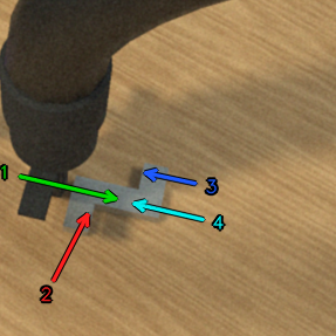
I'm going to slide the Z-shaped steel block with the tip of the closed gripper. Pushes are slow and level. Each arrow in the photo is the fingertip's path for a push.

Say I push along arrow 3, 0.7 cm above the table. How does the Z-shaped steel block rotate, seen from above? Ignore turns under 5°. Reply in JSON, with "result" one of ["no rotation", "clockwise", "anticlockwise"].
{"result": "anticlockwise"}
